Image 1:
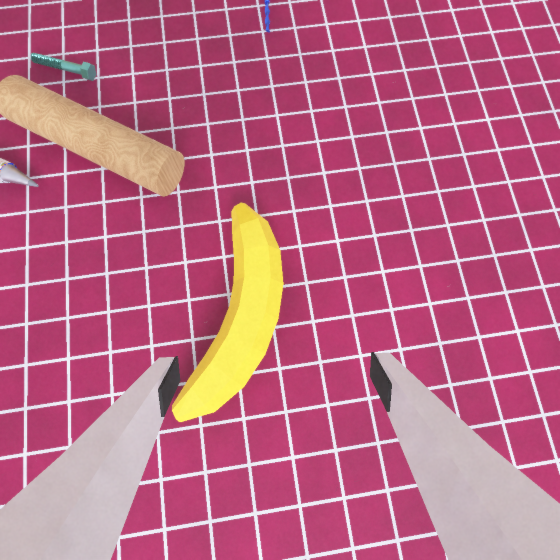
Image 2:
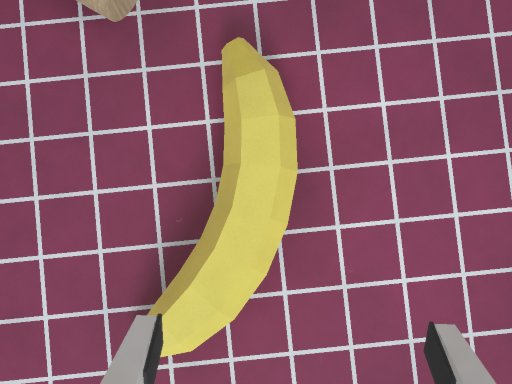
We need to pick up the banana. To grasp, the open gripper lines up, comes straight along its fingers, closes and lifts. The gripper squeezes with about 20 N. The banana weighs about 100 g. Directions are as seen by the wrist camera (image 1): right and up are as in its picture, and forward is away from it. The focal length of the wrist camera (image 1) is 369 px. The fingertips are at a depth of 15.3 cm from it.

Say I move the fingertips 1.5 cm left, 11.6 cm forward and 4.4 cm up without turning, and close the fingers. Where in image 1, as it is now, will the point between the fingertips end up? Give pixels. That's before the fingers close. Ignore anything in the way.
(256, 268)

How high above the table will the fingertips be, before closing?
1.4 cm

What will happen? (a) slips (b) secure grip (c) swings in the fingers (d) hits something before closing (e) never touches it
b
